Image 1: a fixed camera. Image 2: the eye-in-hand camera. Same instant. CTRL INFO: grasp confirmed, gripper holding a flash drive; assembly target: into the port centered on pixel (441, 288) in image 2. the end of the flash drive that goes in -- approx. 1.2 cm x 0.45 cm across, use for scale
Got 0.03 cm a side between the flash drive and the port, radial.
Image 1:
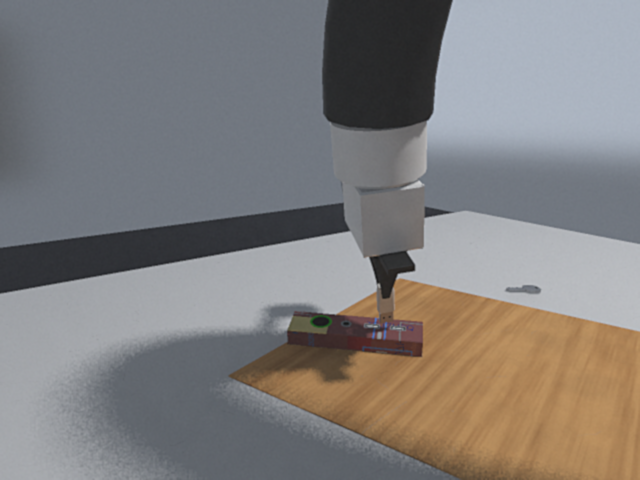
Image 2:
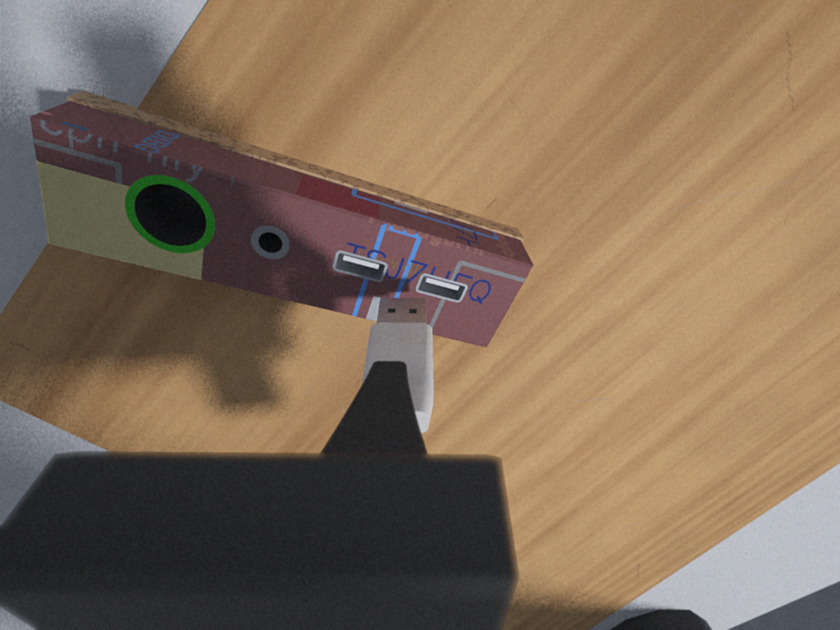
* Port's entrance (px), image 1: [398, 328]
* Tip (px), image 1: [386, 321]
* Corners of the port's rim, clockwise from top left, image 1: [391, 326], [405, 327], [405, 330], [390, 329]
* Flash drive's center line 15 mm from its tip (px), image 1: [385, 307]
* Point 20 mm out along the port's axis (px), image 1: [399, 309]
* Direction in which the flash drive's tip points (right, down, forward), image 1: [0.09, 0.88, 0.46]
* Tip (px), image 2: [403, 304]
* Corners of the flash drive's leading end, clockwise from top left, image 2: [380, 297], [426, 297], [426, 311], [380, 310]
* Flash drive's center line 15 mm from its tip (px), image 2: [401, 342]
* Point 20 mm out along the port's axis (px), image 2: [450, 333]
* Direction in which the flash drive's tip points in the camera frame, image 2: [0.01, -0.62, 0.78]
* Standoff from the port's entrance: 8 mm
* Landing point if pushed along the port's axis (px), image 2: [402, 286]
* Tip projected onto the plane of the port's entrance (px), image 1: [385, 329]
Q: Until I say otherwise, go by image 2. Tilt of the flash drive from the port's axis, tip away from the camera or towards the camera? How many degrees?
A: 1° towards
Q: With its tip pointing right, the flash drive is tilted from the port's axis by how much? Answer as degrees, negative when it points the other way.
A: 4
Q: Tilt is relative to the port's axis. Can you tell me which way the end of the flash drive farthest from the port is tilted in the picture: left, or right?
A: Left
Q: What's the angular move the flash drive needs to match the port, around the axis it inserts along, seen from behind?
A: 19 degrees clockwise
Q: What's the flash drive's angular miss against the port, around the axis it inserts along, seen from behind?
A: 19 degrees counterclockwise
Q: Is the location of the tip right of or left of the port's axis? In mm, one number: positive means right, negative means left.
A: -11
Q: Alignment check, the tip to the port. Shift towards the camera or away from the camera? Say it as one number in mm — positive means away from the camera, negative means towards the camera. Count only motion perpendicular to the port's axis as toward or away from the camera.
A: 2
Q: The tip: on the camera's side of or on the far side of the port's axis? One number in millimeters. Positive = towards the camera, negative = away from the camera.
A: 2
